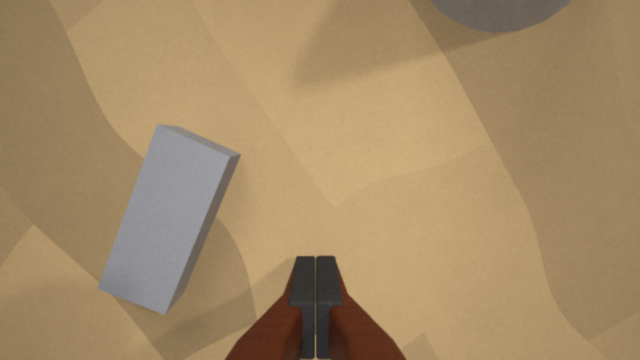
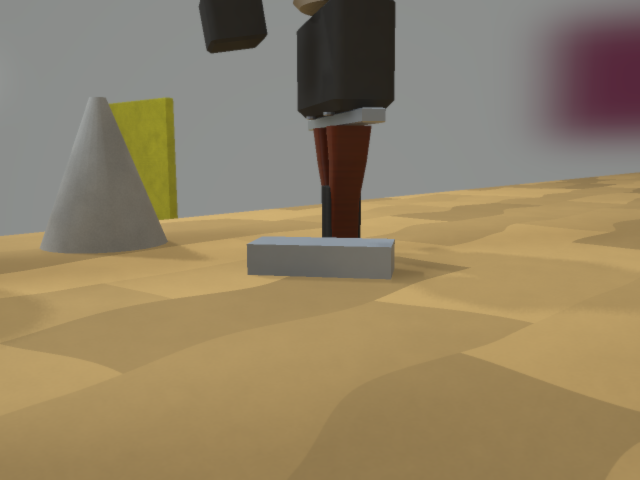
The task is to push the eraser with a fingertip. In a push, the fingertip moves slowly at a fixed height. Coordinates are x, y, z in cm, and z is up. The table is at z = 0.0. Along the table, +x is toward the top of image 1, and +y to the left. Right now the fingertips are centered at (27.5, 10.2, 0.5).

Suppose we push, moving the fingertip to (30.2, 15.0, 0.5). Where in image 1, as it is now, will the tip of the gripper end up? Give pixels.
(175, 204)

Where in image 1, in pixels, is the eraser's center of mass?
(171, 219)

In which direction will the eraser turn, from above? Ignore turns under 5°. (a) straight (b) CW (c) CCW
c
